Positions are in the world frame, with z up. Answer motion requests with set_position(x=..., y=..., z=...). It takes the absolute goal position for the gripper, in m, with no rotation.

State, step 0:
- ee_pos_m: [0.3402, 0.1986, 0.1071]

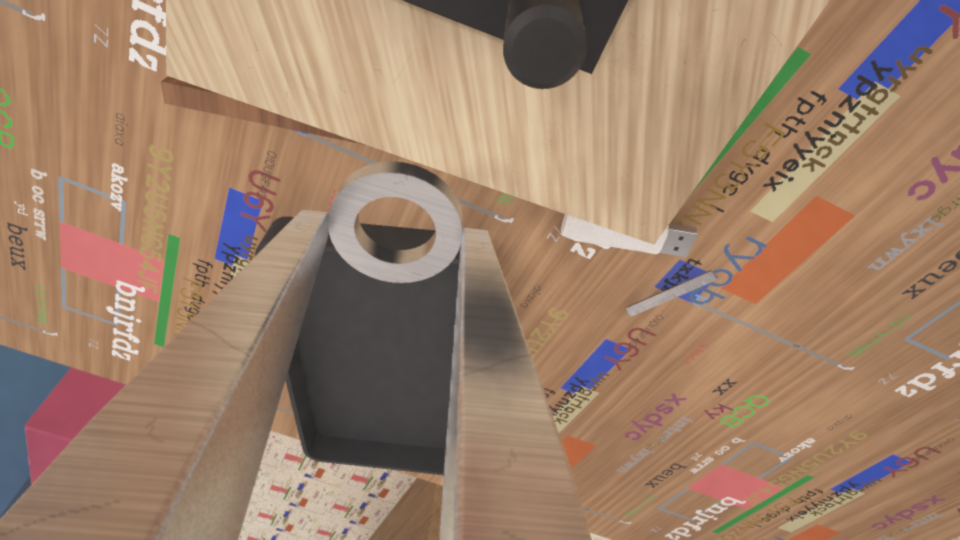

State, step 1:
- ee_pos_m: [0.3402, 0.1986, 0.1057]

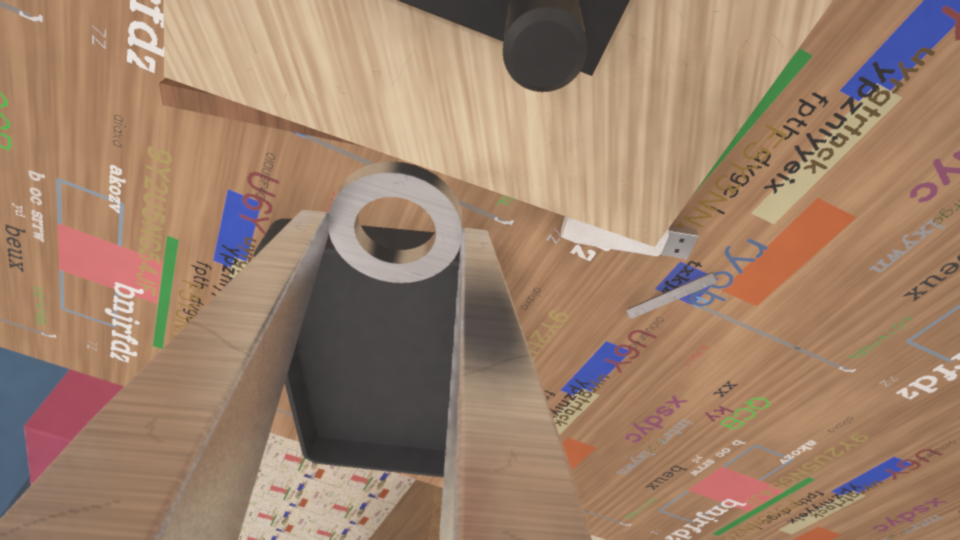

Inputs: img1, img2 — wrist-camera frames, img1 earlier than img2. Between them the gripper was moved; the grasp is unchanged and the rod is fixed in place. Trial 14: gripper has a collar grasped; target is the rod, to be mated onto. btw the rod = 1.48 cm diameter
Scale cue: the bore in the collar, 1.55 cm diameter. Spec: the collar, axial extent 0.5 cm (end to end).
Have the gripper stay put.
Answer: set_position(x=0.3402, y=0.1986, z=0.1057)
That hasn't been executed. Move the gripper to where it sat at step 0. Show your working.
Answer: Now at [0.3402, 0.1986, 0.1057]
Move by [0.0000, 0.0000, 0.0014]
x: 0.3402 + 0.0000 = 0.3402
y: 0.1986 + 0.0000 = 0.1986
z: 0.1057 + 0.0014 = 0.1071
So: set_position(x=0.3402, y=0.1986, z=0.1071)
